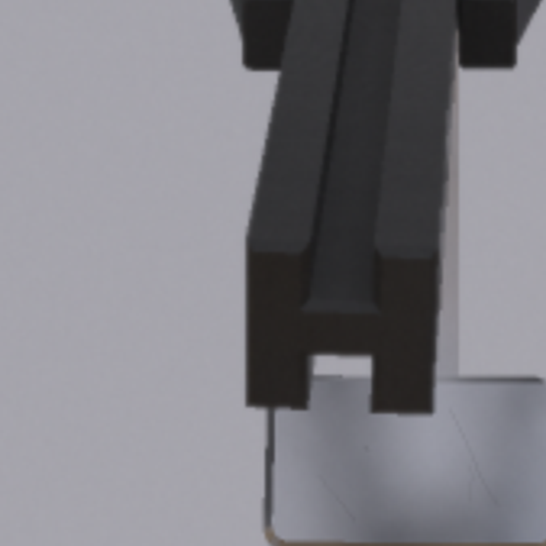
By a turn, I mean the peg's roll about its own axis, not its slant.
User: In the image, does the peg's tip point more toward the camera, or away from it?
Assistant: toward
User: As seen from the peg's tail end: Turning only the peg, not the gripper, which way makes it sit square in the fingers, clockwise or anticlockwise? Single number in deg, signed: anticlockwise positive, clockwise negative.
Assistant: -2
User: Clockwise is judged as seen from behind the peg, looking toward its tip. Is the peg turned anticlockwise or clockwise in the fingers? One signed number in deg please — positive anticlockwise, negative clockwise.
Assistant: 2
